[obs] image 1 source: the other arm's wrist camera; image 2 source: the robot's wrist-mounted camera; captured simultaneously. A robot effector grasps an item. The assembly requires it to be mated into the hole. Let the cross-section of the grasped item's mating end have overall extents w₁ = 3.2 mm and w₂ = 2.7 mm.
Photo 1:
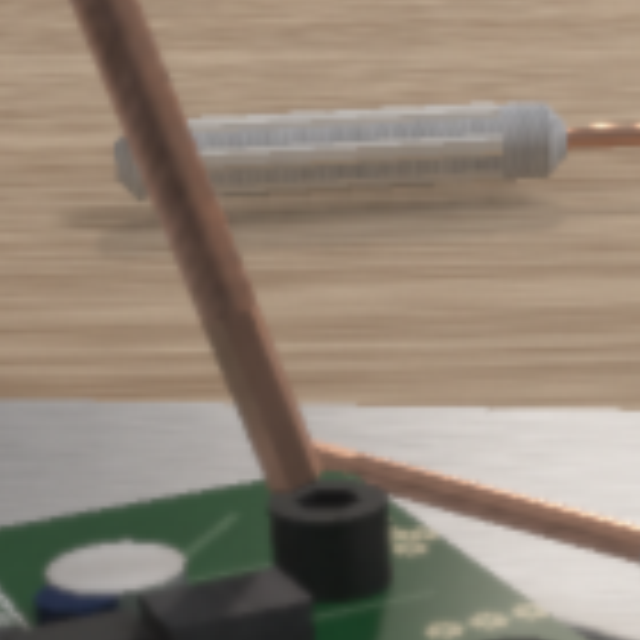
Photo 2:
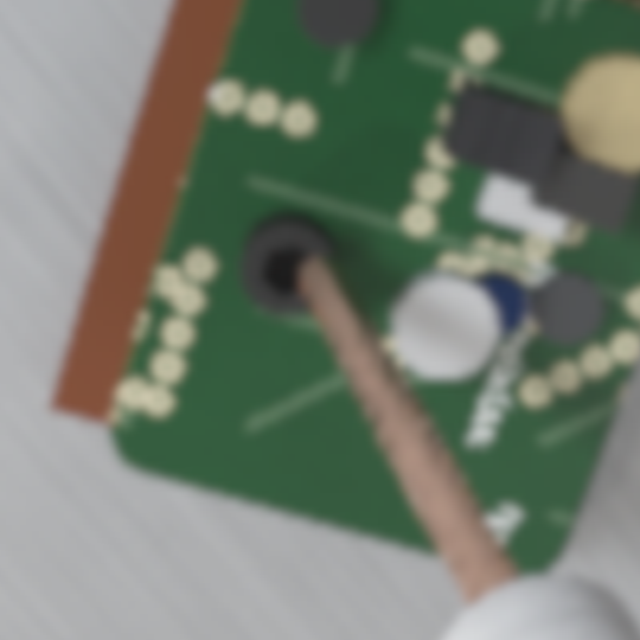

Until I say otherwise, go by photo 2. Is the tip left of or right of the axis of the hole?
Right
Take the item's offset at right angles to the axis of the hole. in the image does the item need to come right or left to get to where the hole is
left
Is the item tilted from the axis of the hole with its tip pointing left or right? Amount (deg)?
Left, 12.2°
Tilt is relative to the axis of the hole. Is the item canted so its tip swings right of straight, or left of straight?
Left
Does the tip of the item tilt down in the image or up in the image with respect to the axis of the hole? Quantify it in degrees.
Up, 11.6°
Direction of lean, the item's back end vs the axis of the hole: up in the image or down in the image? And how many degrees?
Down, 11.6°
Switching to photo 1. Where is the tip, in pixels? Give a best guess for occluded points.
(297, 482)
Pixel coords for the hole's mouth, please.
(328, 499)
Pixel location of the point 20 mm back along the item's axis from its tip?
(154, 124)
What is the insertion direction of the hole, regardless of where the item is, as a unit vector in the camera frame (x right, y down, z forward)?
[0.02, 0.90, 0.43]
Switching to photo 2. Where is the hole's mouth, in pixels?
(288, 271)
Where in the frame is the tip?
(319, 274)
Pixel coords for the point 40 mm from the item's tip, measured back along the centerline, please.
(490, 584)
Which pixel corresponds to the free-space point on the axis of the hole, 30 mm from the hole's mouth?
(282, 398)
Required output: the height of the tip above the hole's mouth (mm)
1.6 mm
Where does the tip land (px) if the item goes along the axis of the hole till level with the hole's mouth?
(319, 268)
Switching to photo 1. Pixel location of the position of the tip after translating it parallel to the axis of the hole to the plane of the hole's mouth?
(299, 510)
